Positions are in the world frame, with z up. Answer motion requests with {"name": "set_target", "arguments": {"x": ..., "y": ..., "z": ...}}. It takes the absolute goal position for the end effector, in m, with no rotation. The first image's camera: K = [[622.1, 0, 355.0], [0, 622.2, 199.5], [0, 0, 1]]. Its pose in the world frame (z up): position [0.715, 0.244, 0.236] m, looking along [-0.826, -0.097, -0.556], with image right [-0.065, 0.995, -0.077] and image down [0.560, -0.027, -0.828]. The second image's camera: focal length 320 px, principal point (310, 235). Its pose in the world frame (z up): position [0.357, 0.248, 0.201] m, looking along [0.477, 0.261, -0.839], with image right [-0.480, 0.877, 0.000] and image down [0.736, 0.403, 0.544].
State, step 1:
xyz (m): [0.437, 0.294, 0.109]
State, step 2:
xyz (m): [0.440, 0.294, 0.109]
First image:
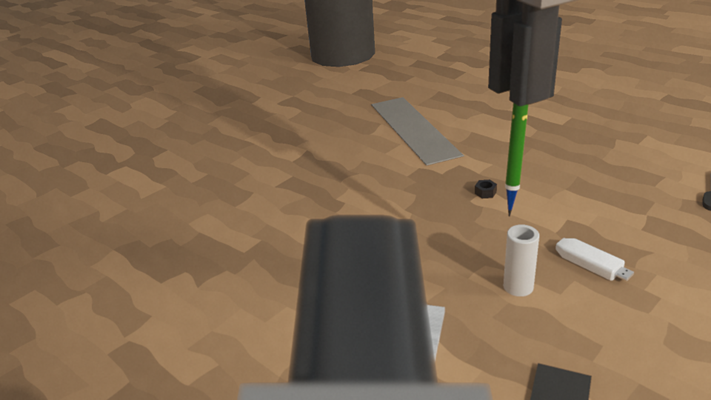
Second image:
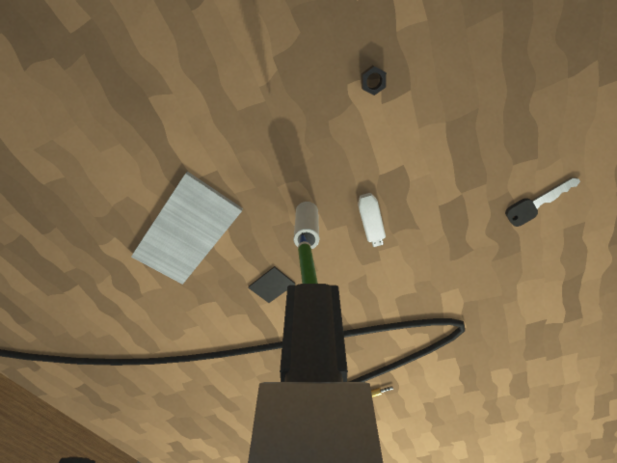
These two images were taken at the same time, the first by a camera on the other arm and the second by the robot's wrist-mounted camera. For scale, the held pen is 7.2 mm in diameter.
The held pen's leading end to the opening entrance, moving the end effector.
{"name": "set_target", "arguments": {"x": 0.447, "y": 0.301, "z": 0.103}}

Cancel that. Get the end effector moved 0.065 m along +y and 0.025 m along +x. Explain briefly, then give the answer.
Now at [0.440, 0.294, 0.109]
Move by [0.025, 0.065, 0.000]
x: 0.440 + 0.025 = 0.465
y: 0.294 + 0.065 = 0.359
z: 0.109 + 0.000 = 0.109
Answer: {"name": "set_target", "arguments": {"x": 0.465, "y": 0.359, "z": 0.109}}
